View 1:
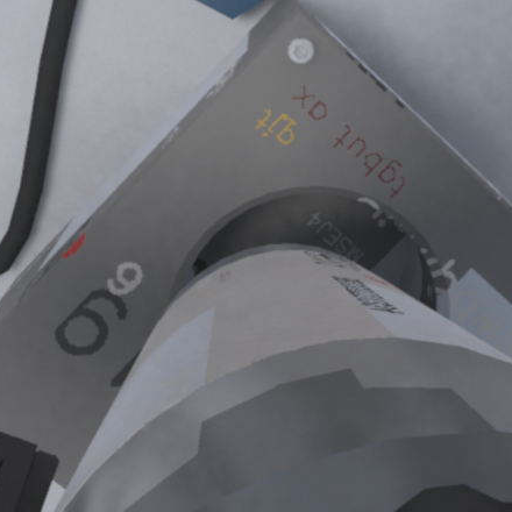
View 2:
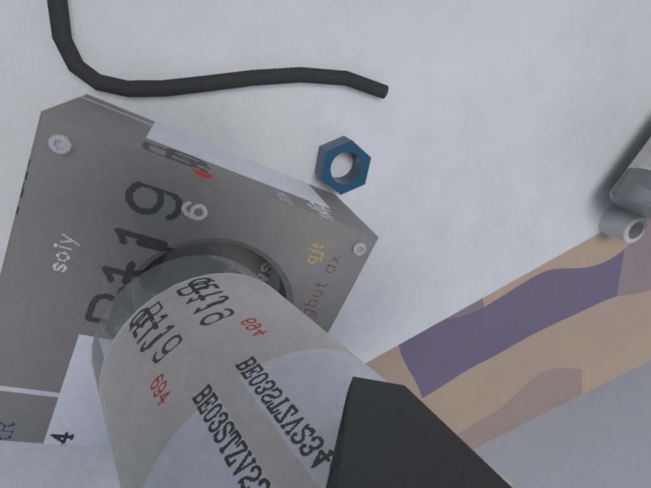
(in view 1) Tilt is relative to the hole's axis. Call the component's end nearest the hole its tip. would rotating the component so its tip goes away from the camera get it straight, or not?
no
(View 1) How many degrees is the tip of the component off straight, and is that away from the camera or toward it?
17.9°, away from the camera
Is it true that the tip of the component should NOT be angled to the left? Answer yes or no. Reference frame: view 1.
yes
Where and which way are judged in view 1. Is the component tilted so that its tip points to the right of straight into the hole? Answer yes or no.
no
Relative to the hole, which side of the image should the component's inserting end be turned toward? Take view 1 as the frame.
Right
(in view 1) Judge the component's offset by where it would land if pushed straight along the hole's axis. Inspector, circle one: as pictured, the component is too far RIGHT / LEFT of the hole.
Left
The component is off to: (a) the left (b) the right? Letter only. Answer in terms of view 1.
a
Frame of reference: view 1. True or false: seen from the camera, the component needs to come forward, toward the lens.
True
